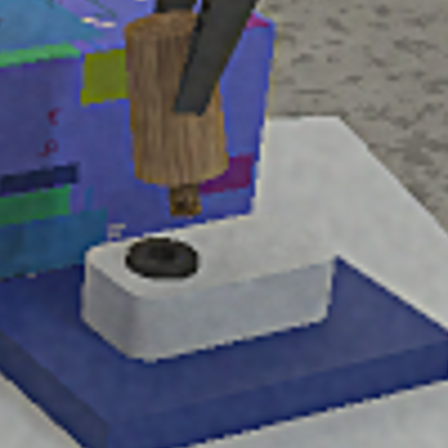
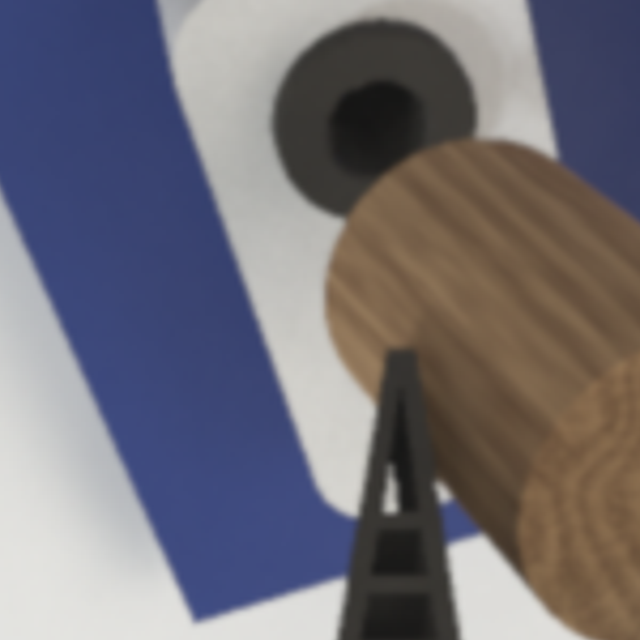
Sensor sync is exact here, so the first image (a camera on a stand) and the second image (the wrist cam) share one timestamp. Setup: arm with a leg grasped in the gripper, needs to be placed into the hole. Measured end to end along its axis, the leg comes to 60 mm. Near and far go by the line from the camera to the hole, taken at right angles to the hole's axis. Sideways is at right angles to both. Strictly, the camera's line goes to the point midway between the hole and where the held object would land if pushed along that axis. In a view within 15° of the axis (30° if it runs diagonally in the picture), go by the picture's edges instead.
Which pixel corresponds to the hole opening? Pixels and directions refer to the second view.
[378, 131]

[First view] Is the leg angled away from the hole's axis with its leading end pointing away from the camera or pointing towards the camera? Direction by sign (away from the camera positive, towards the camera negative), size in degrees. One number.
-3.0

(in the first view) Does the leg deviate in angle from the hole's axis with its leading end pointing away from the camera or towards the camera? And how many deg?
3.0 deg towards

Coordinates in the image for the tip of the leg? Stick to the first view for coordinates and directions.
[185, 212]

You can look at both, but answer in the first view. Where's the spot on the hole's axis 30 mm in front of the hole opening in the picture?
[172, 163]

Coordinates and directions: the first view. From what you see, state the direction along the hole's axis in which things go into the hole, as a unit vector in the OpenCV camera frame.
[-0.01, 0.87, 0.50]

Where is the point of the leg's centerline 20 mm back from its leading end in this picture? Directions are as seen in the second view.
[485, 302]

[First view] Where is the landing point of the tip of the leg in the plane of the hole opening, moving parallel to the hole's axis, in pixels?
[181, 249]

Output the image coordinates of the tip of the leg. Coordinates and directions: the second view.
[416, 236]

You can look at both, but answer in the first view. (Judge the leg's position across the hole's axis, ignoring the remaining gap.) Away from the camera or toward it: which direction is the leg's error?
Away from the camera.

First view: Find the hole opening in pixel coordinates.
[163, 253]

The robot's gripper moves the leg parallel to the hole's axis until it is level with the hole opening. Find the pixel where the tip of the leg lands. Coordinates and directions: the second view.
[392, 183]

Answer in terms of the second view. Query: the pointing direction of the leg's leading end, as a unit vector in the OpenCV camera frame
[-0.21, -0.44, 0.87]

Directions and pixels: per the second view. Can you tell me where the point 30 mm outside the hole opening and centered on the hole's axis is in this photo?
[439, 264]

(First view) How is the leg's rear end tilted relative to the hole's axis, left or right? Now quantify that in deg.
10.8 deg left

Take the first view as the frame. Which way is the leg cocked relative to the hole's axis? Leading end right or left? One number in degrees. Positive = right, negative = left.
10.8

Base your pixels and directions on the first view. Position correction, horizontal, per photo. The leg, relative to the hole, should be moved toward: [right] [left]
Left

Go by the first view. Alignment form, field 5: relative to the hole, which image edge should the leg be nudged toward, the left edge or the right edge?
Left edge

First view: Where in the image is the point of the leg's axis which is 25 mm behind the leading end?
[178, 135]
